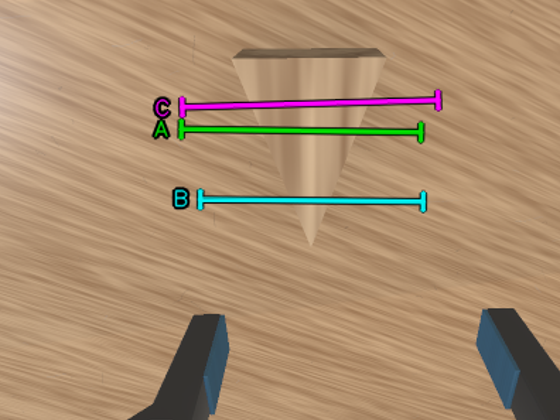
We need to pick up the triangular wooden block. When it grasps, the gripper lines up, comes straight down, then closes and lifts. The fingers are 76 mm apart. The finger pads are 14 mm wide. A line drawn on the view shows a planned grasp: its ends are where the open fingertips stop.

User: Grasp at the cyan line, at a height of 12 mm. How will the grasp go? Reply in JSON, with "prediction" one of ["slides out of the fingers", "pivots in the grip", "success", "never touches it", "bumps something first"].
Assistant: {"prediction": "success"}
